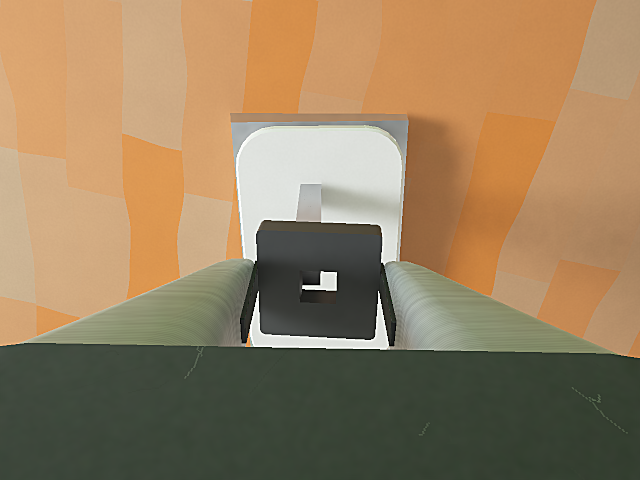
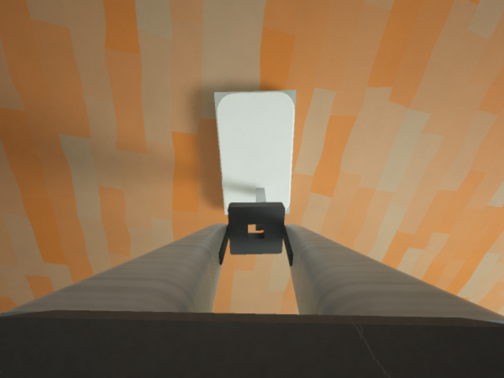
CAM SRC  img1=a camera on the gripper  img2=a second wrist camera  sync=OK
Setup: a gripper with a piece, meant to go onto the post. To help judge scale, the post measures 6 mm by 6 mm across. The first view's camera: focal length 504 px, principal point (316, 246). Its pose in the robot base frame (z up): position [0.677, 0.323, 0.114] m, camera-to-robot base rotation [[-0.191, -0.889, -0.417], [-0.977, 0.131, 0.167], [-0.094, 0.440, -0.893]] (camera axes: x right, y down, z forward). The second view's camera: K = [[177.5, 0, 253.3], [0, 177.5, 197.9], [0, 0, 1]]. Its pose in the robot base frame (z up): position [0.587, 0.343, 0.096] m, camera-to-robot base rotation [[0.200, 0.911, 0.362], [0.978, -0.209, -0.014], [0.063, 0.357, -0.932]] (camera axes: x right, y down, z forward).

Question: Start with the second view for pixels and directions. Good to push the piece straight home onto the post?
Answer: Not yet. Tilt the piece's rear end 3.4° to the left, pivoting on its leading end. Move the piece 2.9 mm to the right. Then guide it straight on.
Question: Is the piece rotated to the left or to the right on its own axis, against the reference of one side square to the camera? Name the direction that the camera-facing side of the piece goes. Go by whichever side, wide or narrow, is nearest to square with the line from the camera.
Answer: Right
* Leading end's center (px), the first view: (319, 274)
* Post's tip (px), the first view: (305, 272)
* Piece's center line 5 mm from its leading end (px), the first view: (318, 287)
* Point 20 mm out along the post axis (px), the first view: (302, 329)
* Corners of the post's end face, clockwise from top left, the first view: (290, 260), (320, 259), (320, 285), (291, 285)
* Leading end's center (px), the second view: (255, 225)
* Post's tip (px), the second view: (262, 224)
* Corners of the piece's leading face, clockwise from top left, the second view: (228, 202), (283, 201), (280, 246), (231, 247)
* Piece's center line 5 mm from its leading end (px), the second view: (256, 231)
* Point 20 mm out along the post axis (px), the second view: (263, 252)
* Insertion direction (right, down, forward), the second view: [0.02, -0.36, 0.93]
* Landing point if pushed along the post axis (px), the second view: (255, 224)
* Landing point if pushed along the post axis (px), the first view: (319, 272)
